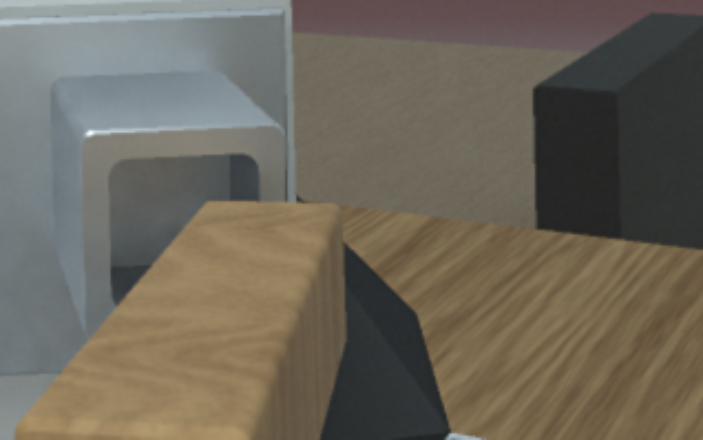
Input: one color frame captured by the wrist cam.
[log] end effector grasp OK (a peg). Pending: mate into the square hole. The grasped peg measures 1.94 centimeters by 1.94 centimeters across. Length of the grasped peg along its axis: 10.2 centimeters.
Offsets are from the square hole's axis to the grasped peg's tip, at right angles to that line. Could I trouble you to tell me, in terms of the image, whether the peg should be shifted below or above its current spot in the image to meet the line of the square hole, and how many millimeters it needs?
Above, 3 mm
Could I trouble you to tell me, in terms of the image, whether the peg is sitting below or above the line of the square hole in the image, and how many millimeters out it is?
Below, 3 mm
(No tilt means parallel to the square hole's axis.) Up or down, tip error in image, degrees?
Down 4°
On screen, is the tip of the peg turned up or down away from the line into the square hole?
down
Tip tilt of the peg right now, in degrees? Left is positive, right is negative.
-19°
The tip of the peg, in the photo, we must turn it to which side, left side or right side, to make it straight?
left
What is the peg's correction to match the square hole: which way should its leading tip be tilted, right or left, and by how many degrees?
Left, 19 degrees
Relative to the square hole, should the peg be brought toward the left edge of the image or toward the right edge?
It should be brought toward the left edge.
